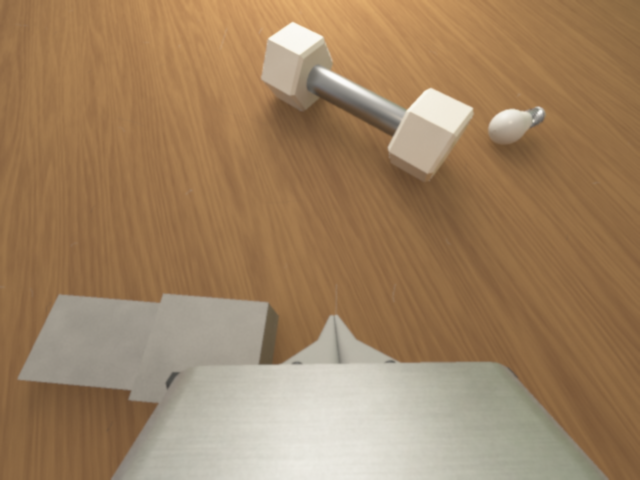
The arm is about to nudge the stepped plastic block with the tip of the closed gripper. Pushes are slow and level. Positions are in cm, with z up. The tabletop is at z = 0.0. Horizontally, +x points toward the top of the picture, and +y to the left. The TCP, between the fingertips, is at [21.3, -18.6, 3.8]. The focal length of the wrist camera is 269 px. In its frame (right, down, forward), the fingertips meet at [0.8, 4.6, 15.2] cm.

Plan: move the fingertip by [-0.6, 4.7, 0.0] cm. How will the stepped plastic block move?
It slides along with almost no turn.

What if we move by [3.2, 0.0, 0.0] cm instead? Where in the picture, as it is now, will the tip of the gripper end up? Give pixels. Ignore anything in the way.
[332, 267]

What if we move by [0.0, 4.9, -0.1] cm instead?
[247, 322]

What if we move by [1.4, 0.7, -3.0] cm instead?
[321, 307]

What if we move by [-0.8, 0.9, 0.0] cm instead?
[318, 336]

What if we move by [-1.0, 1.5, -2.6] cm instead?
[308, 343]

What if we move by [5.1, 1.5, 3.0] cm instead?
[306, 217]
